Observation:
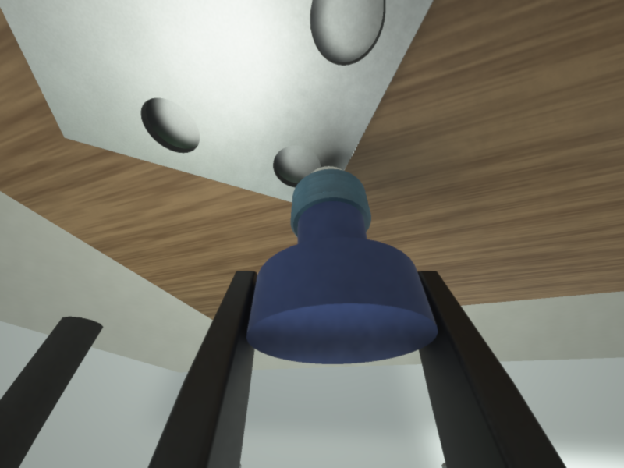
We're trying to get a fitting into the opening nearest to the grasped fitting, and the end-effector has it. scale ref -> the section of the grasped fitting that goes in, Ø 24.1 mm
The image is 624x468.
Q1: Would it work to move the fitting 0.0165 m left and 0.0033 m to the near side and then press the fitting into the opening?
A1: Yes. It's already straight, so go ahead.
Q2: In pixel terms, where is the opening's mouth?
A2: (296, 168)
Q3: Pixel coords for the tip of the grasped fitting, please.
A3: (327, 186)
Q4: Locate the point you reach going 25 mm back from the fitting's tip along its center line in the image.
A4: (330, 220)
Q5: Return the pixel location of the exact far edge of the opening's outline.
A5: (296, 187)
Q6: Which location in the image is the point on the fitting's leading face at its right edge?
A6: (349, 187)
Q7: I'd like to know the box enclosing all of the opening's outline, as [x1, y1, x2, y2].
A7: [273, 145, 320, 187]
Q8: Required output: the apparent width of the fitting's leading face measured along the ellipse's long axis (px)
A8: 45
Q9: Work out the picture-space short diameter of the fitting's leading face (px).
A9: 37
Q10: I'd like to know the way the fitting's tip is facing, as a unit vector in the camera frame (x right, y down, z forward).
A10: [0.00, -0.75, 0.66]
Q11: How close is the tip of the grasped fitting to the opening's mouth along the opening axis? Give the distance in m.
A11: 0.0096 m
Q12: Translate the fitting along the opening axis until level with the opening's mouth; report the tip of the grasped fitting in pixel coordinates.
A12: (327, 175)
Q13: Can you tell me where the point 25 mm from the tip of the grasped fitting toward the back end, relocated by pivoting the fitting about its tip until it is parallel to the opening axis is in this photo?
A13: (328, 220)
